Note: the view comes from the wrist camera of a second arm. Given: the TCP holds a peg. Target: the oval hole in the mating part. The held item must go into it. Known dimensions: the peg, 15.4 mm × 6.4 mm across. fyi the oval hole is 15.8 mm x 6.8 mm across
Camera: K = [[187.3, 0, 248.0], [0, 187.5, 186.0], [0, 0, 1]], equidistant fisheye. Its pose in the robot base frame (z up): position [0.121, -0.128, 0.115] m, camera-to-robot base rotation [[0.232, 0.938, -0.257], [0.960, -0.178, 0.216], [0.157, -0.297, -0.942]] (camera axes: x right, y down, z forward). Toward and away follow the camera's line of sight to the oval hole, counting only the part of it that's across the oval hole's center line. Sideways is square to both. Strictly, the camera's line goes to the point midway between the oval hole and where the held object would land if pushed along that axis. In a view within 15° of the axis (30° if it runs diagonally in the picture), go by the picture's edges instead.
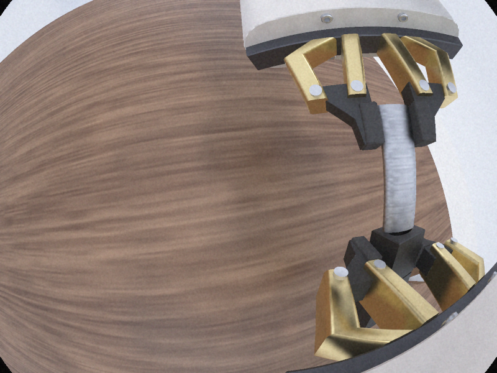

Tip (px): (398, 228)
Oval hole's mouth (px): (400, 229)
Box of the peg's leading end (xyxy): [382, 224, 413, 232]
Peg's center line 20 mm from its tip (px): (400, 177)
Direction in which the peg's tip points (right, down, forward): [0.13, 0.98, 0.12]
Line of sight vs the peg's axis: 69°
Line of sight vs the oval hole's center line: 70°
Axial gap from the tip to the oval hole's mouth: 1 mm
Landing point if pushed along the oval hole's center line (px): (397, 230)
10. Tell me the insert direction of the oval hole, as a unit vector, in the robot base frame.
[0.88, -0.11, -0.47]
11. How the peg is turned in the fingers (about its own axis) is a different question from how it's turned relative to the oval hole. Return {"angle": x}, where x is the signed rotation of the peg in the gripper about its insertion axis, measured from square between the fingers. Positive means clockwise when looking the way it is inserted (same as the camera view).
{"angle": -9}
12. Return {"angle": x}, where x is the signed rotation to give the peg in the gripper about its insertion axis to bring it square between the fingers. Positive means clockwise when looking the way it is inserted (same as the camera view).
{"angle": 9}
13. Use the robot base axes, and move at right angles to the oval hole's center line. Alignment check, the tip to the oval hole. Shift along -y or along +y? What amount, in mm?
+y, 2 mm
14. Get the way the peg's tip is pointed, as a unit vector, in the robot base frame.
[0.92, -0.03, -0.39]
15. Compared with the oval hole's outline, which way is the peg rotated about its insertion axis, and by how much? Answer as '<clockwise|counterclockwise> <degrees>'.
clockwise 27
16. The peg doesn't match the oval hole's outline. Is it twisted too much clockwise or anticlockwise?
clockwise
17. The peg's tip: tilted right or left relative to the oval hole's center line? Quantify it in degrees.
Right, 7°
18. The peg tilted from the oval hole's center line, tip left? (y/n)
No
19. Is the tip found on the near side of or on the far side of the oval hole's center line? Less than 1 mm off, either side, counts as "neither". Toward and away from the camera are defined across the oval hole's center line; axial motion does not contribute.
Near side
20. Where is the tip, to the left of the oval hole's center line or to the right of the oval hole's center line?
Left
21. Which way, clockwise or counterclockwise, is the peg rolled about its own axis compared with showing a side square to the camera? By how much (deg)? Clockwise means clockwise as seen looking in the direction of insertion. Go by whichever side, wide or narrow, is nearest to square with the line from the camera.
Counterclockwise, 32°
